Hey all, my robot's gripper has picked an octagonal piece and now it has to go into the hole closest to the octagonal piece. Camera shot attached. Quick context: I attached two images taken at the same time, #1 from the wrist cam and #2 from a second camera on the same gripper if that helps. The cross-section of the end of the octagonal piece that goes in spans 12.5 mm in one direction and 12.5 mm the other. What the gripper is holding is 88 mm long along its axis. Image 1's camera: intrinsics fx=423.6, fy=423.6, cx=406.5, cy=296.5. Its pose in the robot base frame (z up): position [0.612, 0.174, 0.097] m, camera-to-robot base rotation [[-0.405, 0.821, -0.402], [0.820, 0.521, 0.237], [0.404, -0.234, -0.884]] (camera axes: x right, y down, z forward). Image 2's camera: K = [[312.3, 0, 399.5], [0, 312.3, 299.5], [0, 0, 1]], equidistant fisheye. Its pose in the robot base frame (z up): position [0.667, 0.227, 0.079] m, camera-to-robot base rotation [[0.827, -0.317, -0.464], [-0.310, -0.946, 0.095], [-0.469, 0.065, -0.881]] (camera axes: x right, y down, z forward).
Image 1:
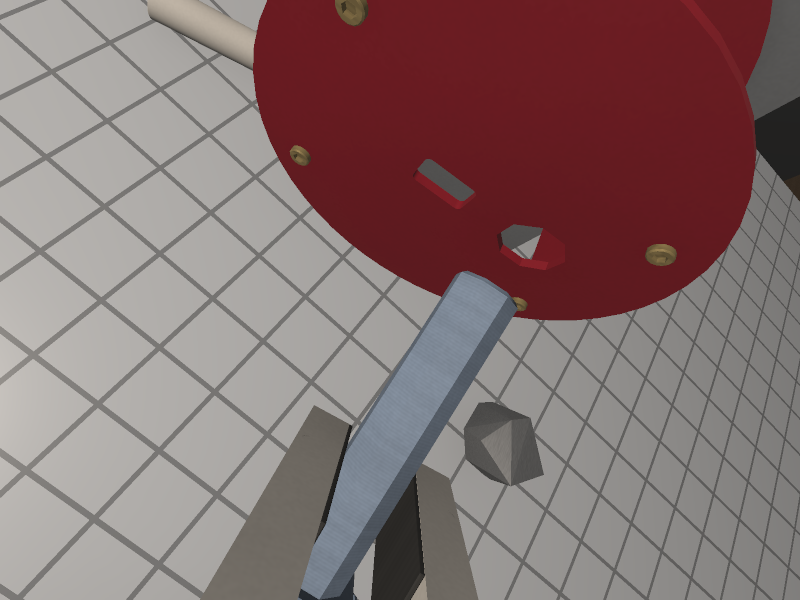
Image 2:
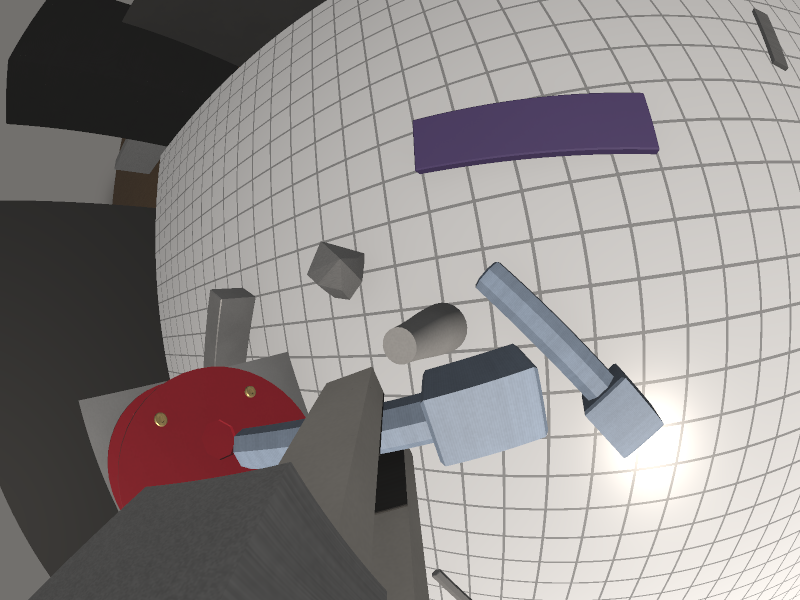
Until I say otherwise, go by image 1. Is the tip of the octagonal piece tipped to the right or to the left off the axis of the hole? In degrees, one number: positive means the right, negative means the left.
10
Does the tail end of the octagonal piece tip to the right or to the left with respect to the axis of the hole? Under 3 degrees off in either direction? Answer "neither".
Left
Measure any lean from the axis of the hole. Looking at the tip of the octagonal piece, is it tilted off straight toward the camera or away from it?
Toward
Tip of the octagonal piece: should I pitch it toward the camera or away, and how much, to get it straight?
Away, 17°
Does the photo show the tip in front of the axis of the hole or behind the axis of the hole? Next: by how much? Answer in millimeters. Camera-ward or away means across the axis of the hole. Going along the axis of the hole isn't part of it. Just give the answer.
0 mm
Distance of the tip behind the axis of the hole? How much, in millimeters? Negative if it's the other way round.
0
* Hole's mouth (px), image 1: (530, 248)
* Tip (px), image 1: (488, 287)
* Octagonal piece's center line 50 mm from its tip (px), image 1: (343, 517)
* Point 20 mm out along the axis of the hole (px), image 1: (498, 334)
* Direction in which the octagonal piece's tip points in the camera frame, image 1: [0.54, -0.84, 0.08]
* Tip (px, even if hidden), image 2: (245, 449)
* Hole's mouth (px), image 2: (220, 439)
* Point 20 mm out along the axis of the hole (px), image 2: (247, 440)
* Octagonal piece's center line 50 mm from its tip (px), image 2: (391, 426)
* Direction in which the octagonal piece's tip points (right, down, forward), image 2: [-0.95, 0.30, 0.13]
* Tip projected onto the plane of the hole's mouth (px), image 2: (230, 447)
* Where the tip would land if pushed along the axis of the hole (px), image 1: (506, 241)
